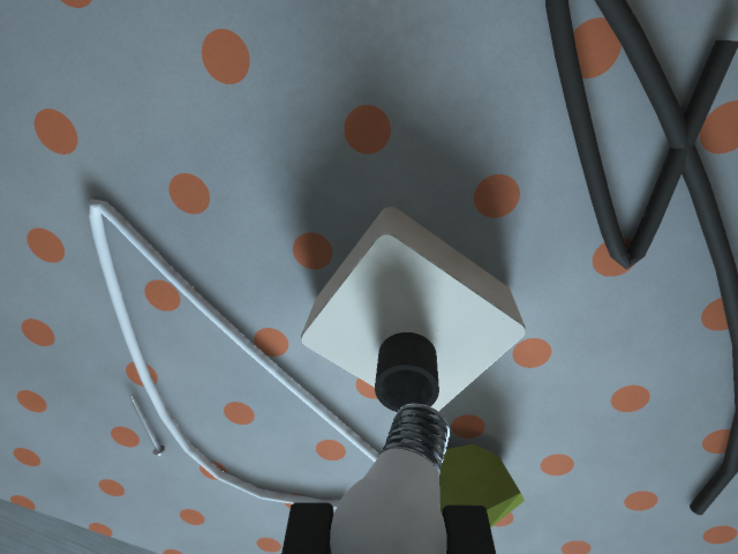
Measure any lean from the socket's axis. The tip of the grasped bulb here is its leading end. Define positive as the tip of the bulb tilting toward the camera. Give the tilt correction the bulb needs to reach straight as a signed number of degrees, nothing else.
-2
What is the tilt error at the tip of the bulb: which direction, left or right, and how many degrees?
Right, 14°
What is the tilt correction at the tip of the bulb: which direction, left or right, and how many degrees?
Left, 14°
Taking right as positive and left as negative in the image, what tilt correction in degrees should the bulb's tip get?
-14°
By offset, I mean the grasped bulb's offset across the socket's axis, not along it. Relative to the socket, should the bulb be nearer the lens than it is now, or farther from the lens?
Farther
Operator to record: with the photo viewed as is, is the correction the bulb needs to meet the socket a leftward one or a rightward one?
Leftward
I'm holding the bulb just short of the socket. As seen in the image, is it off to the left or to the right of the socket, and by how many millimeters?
To the right, 4.2 mm
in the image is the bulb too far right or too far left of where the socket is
too far right
